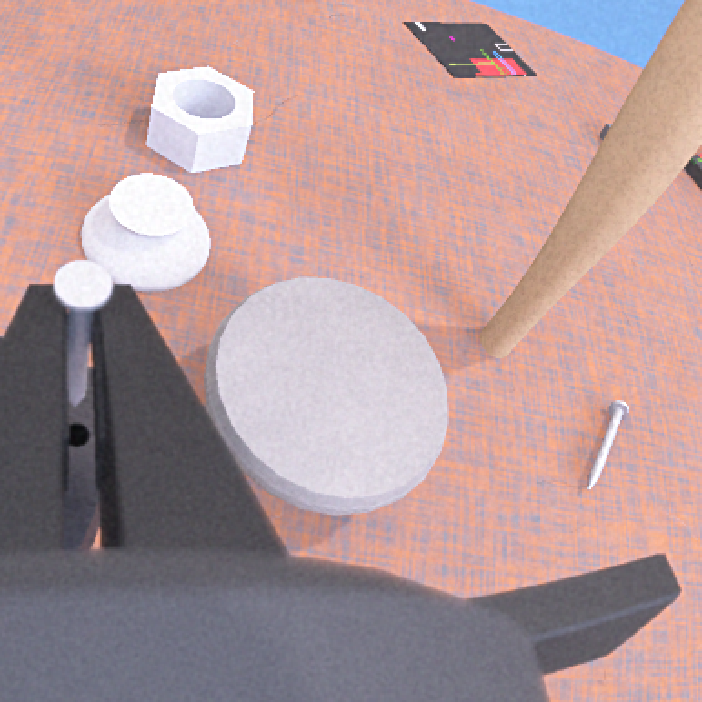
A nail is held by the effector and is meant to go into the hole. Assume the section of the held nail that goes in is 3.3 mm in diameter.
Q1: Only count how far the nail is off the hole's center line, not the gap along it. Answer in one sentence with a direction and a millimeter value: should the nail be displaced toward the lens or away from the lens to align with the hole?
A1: It should be displaced 1.1 mm toward the lens.
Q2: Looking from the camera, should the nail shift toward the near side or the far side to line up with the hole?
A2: Near side
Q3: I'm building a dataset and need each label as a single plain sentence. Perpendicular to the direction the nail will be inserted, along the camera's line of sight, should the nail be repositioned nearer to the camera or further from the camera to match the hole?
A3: It should be repositioned nearer to the camera.
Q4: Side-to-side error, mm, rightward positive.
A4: -0.7 mm
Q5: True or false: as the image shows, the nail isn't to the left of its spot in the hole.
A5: False
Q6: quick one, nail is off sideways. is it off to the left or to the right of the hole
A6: to the left
